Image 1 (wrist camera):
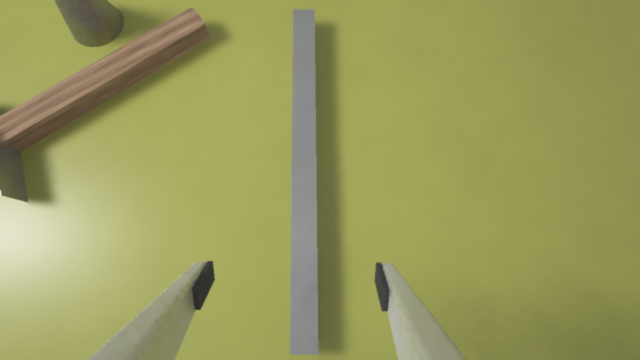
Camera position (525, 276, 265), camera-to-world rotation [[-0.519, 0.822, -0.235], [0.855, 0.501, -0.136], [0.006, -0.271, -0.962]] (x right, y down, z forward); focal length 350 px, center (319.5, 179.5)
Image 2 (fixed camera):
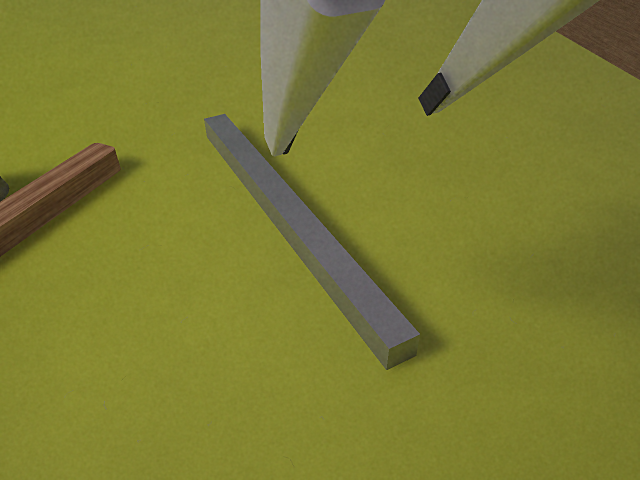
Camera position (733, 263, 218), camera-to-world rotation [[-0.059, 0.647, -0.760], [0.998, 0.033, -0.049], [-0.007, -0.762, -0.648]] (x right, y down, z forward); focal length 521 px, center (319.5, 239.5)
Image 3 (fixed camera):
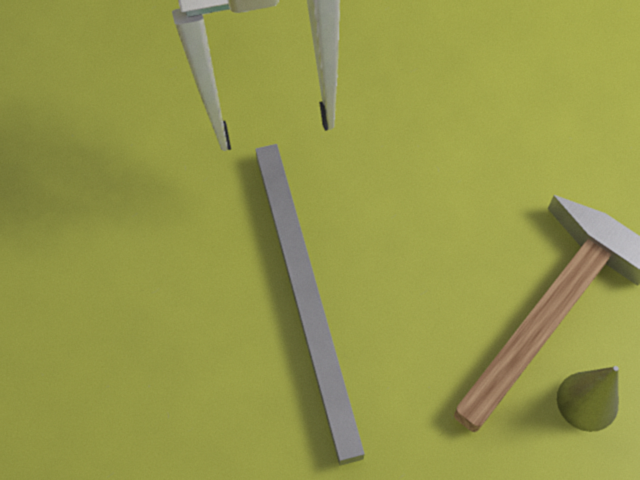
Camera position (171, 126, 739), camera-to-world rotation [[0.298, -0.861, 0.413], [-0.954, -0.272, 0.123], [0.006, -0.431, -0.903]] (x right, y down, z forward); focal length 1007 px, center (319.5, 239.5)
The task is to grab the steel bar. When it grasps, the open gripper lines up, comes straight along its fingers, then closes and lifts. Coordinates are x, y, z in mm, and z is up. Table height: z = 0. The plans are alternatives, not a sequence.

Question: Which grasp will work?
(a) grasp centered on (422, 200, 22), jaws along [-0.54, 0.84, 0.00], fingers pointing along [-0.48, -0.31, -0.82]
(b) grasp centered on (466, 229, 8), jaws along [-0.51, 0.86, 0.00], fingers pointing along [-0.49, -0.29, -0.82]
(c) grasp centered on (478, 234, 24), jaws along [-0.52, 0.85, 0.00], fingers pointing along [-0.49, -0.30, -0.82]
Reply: (b)

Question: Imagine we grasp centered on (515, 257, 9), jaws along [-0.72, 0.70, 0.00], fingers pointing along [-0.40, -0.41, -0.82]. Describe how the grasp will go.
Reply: It swings in the fingers, since they grip too far from its center of mass.

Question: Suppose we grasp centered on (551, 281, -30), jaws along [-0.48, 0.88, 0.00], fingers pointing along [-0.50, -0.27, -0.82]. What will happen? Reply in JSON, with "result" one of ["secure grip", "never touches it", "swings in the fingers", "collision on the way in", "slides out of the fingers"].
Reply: {"result": "collision on the way in"}

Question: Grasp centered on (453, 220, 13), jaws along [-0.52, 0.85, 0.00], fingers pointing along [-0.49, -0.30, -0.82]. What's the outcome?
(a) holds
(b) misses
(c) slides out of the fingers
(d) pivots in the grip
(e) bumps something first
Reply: a
